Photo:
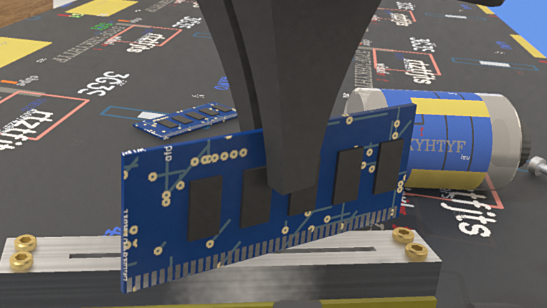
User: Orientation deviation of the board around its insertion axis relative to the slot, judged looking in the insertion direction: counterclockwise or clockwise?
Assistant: counterclockwise
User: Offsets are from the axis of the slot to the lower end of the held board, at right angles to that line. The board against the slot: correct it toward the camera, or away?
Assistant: away
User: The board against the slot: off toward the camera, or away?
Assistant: toward the camera
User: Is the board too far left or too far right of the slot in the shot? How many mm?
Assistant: Right, 12.6 mm
